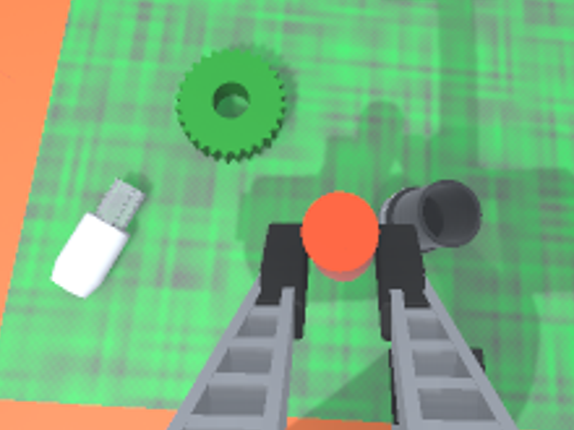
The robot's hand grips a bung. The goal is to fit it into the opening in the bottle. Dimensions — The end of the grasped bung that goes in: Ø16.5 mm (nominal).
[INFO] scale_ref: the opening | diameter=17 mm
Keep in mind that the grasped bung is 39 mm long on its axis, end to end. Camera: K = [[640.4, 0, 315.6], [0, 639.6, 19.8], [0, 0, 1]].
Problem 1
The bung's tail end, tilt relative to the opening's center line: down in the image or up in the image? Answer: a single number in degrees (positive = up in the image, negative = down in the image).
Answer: 9
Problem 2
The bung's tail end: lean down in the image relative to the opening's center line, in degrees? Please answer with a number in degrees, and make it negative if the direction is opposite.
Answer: -9
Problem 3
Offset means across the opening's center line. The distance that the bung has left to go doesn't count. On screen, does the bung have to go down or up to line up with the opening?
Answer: Up
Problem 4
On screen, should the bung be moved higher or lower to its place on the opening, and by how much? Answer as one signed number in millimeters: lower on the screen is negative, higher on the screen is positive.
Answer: +12.8 mm
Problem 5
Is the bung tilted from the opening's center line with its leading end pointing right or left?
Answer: Right
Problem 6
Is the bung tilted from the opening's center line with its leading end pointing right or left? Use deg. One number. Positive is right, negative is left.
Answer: 8
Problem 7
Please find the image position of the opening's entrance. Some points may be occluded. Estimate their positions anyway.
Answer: (450, 212)
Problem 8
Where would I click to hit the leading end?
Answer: (344, 257)
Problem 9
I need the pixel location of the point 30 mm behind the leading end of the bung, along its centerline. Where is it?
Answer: (341, 237)
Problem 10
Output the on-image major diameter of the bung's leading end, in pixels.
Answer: 48 px
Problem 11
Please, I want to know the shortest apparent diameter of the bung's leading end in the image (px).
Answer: 45 px
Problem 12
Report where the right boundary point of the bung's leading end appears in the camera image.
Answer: (366, 257)
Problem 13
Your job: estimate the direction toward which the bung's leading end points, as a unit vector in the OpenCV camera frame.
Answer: [0.06, 0.48, 0.87]
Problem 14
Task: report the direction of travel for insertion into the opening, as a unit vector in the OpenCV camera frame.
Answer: [-0.08, 0.34, 0.94]
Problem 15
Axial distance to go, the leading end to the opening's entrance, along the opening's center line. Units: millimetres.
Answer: Can't tell exactly at this size: probably 0 to 18 mm. A closer look would help.
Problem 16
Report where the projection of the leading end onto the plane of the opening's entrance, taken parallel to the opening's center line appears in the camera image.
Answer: (339, 257)
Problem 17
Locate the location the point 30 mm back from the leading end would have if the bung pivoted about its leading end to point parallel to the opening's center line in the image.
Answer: (359, 258)
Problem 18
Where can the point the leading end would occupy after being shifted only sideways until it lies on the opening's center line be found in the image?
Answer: (460, 210)
